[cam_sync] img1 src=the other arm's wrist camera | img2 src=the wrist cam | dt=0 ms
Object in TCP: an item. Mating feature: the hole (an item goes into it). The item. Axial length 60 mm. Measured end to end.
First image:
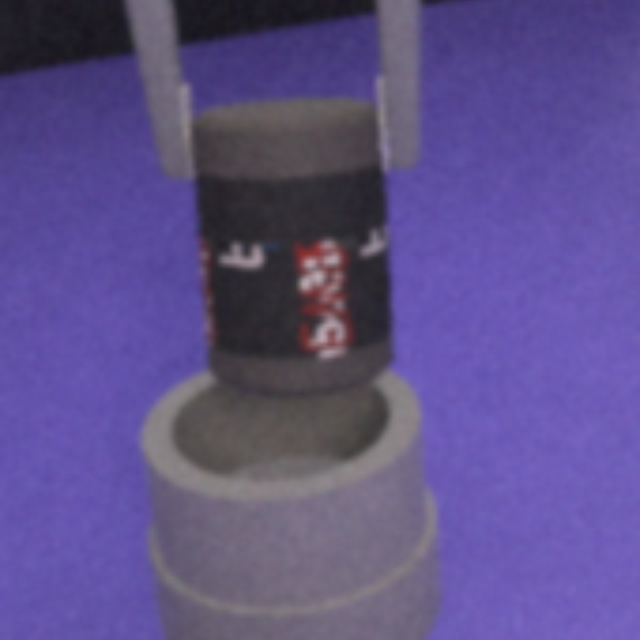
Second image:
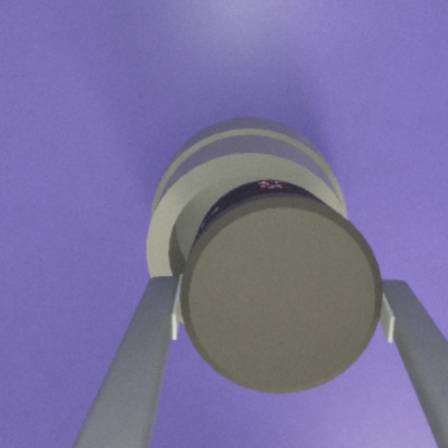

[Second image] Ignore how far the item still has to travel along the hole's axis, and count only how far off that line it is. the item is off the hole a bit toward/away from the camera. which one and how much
toward, 4.3 mm
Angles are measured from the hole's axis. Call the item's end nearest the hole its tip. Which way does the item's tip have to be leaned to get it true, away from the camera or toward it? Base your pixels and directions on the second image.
Toward
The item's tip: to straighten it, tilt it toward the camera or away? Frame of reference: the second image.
Toward, by 11°.
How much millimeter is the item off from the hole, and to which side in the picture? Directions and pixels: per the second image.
5.5 mm to the right
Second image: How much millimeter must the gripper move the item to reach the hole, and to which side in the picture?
5.5 mm to the left
